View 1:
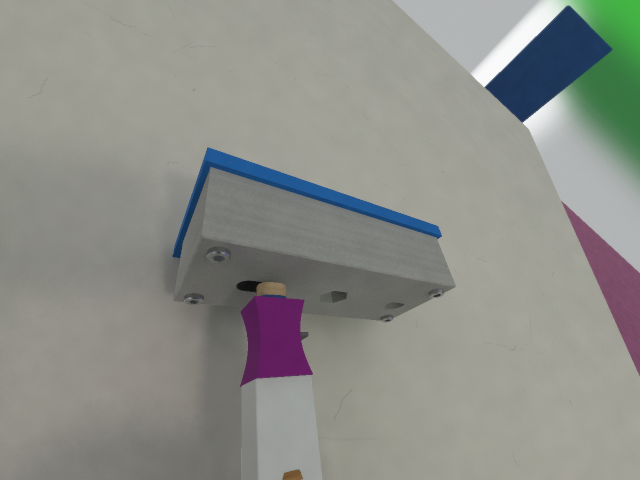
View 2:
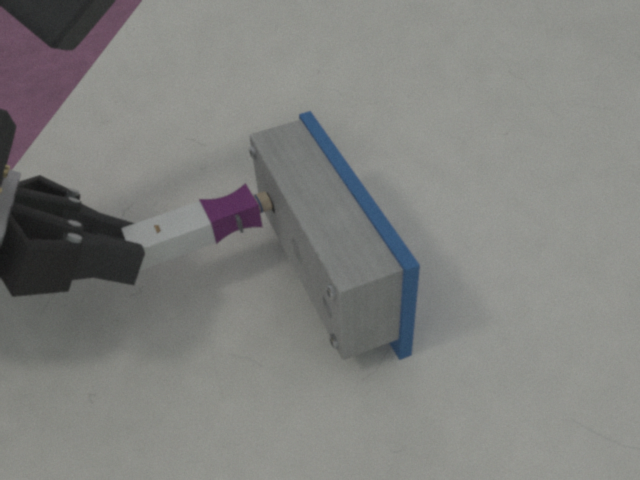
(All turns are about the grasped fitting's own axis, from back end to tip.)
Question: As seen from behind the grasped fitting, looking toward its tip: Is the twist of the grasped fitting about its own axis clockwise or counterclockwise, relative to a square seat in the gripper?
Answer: clockwise
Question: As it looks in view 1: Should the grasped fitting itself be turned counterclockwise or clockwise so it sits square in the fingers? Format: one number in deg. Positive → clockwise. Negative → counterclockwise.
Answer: -23.8
